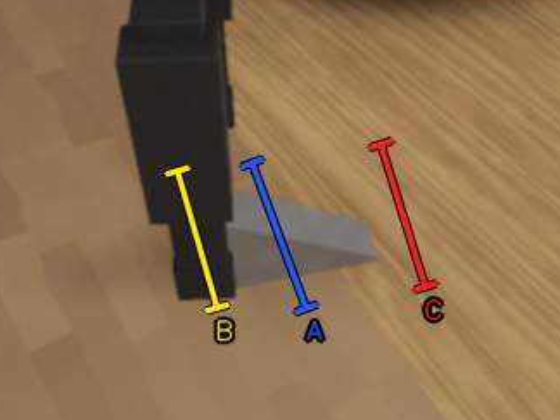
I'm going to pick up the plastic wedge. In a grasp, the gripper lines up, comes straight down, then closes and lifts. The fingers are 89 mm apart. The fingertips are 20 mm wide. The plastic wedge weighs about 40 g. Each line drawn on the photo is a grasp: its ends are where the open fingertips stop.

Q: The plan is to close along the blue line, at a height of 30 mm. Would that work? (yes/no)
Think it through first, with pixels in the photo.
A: Open fingertips: (251, 163) and (306, 308)
Way in: clear.
The fingers overlap it by 8 mm from their tips.
Width at the pads: 23 mm
Once gripped, the pads press on it head-on.
Weight: about 40 g
Center of mass: (275, 239), 5 mm horizontally from the middle of where it's gripped
The pads can hold that.
Answer: yes
